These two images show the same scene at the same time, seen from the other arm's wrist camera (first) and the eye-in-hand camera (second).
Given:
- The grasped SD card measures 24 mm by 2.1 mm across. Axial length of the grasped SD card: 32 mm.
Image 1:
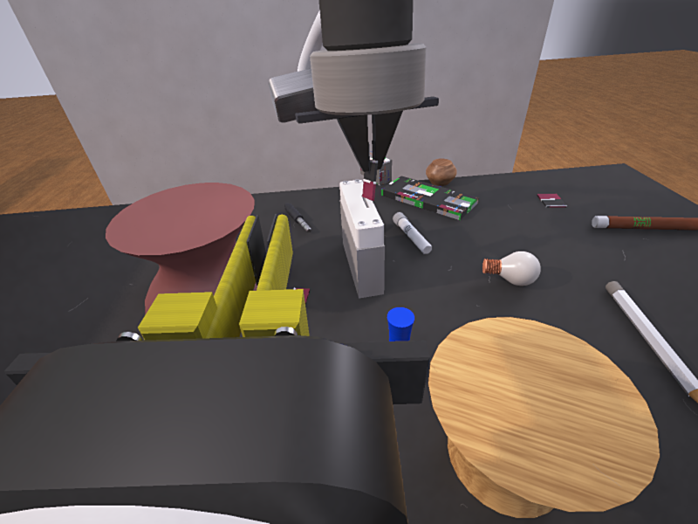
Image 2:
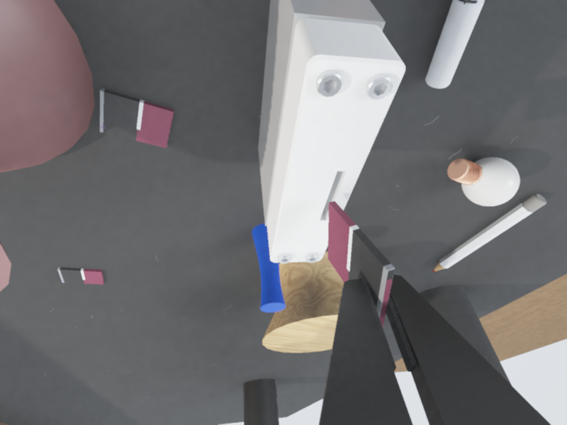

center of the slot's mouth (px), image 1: x=365, y=201
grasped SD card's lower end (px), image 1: x=367, y=198
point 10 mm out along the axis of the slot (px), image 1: x=364, y=190
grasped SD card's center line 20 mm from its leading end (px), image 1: x=370, y=174
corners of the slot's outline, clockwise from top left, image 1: x=360, y=195, x=363, y=194, x=369, y=207, x=366, y=208
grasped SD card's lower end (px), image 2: x=330, y=231
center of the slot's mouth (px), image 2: x=331, y=198
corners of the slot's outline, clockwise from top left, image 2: x=337, y=170, x=346, y=171, x=326, y=220, x=319, y=220
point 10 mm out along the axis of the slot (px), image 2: x=338, y=222
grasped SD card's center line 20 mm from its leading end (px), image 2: x=361, y=271
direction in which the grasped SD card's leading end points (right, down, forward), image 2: [-0.32, -0.53, 0.78]
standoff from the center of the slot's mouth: 7 mm
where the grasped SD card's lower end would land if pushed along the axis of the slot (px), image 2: x=326, y=215
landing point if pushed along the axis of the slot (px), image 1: x=368, y=205

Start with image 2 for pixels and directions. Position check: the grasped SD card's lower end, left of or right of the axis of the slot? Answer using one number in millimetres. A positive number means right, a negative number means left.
-3

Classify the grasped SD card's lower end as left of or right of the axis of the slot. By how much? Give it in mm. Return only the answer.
3 mm left

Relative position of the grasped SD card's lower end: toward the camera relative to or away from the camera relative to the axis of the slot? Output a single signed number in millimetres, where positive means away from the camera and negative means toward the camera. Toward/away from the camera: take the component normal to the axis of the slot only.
+9

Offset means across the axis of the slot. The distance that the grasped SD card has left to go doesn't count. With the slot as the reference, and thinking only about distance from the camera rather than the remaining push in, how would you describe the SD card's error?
Further from the camera than the target

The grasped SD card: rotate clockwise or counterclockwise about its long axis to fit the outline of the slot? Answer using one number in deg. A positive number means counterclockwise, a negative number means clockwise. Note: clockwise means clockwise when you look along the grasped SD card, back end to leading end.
-7

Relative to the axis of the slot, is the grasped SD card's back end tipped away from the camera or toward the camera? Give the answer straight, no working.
toward

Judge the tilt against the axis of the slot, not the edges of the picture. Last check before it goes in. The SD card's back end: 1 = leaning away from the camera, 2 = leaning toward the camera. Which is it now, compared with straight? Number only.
2

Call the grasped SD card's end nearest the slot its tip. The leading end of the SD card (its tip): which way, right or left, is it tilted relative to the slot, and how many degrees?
Left, 17°

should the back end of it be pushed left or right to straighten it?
left

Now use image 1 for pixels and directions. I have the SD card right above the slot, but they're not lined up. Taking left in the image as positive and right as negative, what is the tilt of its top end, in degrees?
-6°
